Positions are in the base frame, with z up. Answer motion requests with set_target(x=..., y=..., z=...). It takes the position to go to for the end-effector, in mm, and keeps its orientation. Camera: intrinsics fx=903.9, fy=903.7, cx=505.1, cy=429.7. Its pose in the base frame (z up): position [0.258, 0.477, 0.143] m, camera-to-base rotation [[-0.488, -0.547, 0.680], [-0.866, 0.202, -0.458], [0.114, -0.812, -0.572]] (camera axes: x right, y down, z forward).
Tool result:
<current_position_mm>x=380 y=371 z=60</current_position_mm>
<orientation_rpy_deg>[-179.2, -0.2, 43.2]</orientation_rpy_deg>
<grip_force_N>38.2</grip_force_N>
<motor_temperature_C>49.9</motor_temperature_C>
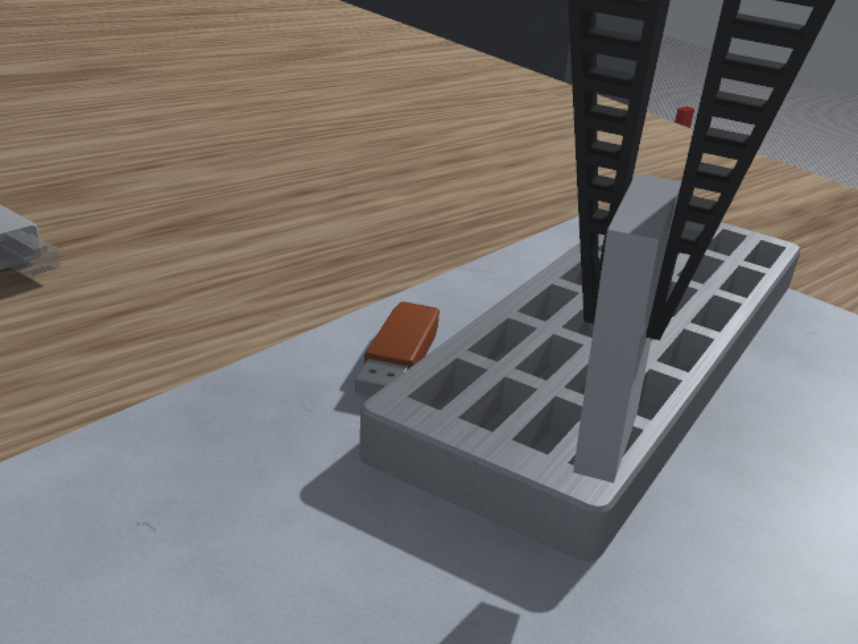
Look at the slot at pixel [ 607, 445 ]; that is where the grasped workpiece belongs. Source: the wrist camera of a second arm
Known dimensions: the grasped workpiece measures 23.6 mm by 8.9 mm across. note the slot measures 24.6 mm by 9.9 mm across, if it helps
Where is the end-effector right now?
x=380 y=371 z=60
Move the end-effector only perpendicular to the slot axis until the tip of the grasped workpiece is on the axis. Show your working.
Now at x=380 y=371 z=60
Move by x=13 y=-12 z=0
x: 380 + 13 = 393
y: 371 - 12 = 359
z: 60 + 0 = 60
Answer: set_target(x=393, y=359, z=60)
